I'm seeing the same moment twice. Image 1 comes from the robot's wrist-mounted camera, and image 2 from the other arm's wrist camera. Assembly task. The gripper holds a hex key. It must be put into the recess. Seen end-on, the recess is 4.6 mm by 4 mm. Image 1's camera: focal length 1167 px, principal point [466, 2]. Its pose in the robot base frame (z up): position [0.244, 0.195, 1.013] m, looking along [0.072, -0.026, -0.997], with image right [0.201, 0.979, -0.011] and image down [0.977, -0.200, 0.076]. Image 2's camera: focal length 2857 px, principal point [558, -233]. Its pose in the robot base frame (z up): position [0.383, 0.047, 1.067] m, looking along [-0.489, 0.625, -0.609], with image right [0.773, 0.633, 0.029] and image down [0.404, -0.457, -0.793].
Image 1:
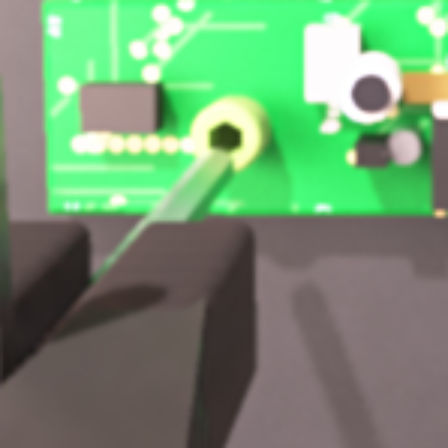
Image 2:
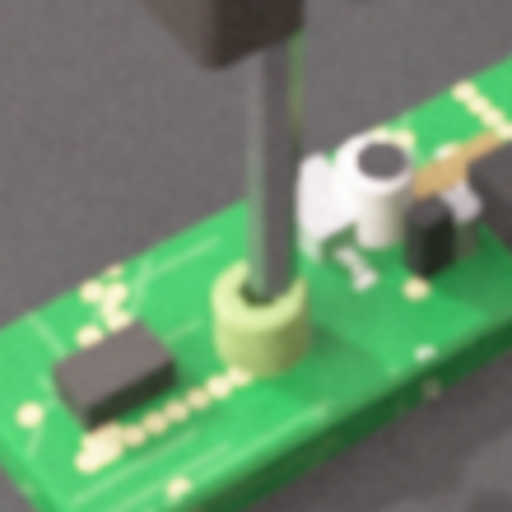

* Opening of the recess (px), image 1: [225, 139]
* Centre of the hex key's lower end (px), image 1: [217, 166]
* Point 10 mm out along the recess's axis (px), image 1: [204, 157]
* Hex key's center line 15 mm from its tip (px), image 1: [184, 206]
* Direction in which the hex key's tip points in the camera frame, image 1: [0.00, -0.13, 0.99]
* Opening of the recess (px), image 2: [261, 290]
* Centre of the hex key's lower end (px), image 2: [273, 282]
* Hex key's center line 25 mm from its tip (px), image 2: [275, 70]
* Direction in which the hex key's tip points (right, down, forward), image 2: [-0.07, 0.77, 0.63]
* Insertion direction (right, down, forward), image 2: [-0.03, 0.79, 0.61]
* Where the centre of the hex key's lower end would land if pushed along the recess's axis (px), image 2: [274, 308]
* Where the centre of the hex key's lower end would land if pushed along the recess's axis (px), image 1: [223, 159]
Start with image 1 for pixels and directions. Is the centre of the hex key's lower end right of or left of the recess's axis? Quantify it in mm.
0 mm
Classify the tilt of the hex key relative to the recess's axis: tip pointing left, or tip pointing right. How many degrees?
Left, 1°
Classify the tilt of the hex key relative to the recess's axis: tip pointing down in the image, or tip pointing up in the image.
Up
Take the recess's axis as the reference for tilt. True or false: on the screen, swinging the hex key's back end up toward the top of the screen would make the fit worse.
False
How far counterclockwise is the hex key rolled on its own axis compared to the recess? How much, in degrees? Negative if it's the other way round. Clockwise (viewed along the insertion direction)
0
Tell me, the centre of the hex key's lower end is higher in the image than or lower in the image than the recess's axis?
Lower
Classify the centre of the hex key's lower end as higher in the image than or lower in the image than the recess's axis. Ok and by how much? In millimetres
Lower, 2 mm
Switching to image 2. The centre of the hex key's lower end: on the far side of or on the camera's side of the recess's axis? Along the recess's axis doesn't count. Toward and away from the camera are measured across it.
Camera's side
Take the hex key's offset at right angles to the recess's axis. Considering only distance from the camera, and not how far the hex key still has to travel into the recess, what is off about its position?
It is too close to the camera
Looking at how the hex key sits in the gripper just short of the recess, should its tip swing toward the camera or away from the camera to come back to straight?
Its tip should swing 2° toward the camera.
